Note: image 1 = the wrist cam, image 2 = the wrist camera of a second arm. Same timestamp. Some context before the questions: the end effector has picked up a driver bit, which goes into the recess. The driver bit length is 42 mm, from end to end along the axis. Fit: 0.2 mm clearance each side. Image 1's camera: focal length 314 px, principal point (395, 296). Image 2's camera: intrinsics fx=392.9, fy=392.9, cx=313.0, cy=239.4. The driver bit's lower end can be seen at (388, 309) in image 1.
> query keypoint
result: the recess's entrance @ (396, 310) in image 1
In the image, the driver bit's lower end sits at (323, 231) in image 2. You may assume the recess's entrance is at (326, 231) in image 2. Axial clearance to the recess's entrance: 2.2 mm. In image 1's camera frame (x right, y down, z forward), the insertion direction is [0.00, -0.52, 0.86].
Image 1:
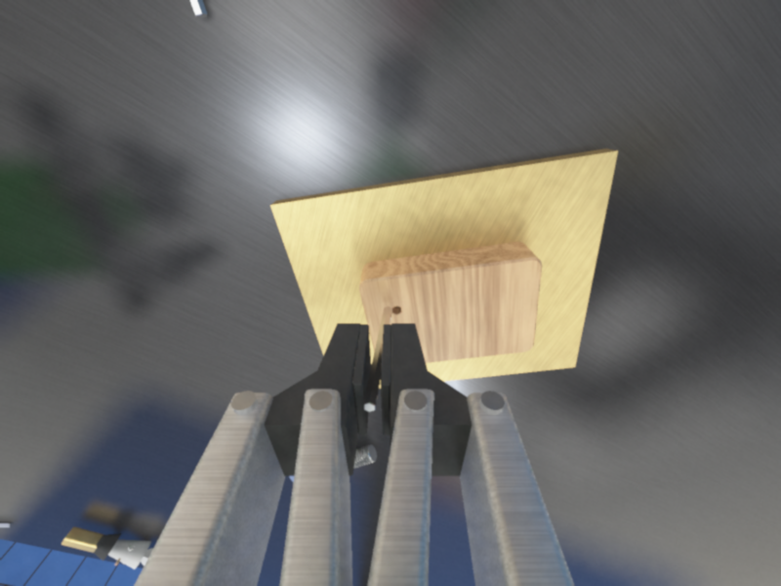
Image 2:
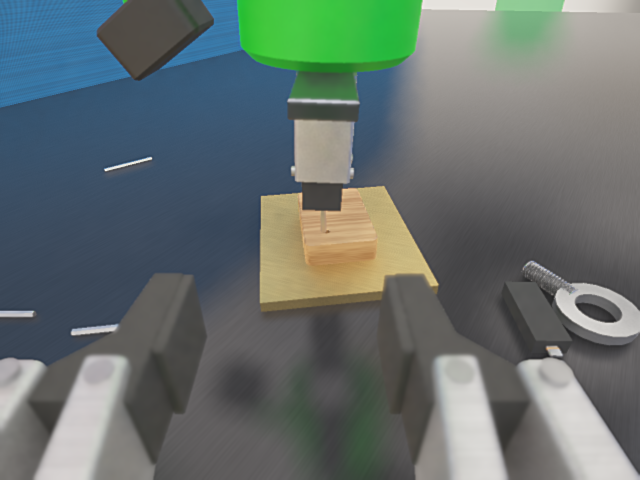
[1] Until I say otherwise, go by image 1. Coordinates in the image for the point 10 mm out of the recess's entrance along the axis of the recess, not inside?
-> (396, 327)
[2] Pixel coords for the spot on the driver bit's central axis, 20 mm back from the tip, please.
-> (380, 346)
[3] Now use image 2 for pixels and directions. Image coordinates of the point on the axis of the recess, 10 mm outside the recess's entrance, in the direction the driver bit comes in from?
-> (326, 216)
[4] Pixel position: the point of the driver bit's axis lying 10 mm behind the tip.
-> (323, 217)
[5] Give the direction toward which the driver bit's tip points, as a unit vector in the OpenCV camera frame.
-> [0.05, 0.77, 0.64]
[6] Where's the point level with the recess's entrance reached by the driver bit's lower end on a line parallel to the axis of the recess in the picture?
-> (323, 234)
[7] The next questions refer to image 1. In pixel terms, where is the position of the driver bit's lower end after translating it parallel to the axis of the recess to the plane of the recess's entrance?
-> (388, 306)
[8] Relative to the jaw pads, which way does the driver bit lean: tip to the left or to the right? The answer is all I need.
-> right
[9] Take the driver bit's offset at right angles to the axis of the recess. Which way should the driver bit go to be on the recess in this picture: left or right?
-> right
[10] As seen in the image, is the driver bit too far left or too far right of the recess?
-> Too far left
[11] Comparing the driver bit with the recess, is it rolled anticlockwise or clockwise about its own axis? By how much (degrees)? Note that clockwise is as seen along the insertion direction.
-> Can't tell exactly from this view: somewhere between 23° clockwise and 7° anticlockwise. I'd look again from closer, or from another side.
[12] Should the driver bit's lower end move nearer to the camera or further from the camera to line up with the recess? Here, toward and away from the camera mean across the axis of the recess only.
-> further
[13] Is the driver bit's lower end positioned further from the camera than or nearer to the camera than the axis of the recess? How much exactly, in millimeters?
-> nearer, 1.7 mm
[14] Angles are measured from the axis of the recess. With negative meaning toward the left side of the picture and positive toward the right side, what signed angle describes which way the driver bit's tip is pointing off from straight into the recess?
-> +5°
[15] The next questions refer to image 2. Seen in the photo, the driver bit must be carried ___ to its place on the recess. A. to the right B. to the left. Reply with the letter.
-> A
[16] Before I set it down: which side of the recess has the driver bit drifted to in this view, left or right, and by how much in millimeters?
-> Left, 1.8 millimeters
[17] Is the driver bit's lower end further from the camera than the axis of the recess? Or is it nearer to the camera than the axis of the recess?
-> nearer
